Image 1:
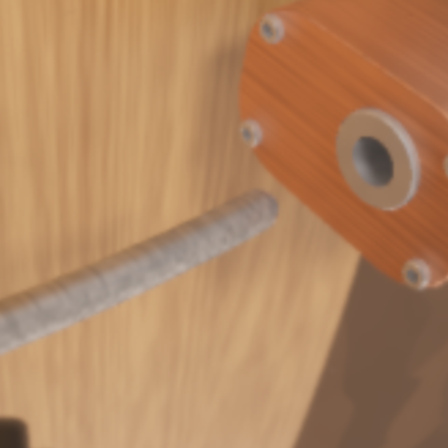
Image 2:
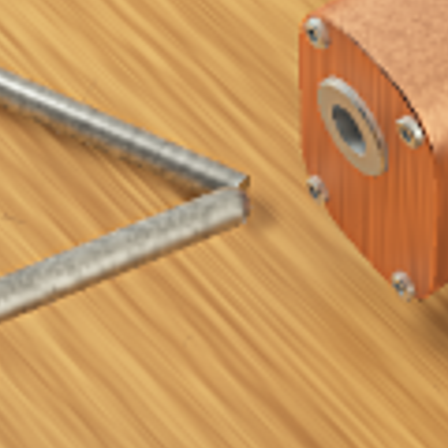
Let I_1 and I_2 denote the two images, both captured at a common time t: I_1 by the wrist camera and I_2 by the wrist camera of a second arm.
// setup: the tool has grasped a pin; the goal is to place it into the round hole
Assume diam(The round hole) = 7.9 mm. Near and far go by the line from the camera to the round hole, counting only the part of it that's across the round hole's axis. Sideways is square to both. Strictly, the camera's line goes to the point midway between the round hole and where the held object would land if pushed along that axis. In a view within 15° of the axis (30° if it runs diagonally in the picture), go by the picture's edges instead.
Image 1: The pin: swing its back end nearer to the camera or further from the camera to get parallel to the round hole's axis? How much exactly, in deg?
9.2 degrees further

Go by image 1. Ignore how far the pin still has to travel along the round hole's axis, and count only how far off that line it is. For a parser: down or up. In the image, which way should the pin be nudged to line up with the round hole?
down

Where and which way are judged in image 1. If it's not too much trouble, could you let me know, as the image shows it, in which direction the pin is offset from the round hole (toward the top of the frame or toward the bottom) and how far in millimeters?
Toward the top of the frame, 1.7 mm

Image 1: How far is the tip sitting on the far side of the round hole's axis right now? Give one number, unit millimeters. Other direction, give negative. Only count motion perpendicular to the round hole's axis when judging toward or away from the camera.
1.1
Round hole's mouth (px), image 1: [372, 161]
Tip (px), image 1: [270, 203]
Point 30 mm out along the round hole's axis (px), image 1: [200, 252]
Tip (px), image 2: [248, 199]
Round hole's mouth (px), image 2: [348, 129]
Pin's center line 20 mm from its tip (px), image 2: [115, 253]
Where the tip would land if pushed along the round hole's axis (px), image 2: [348, 138]
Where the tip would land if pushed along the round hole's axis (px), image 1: [362, 153]

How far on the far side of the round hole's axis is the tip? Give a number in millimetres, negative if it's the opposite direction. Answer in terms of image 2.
1.8

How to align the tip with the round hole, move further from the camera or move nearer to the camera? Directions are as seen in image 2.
Nearer
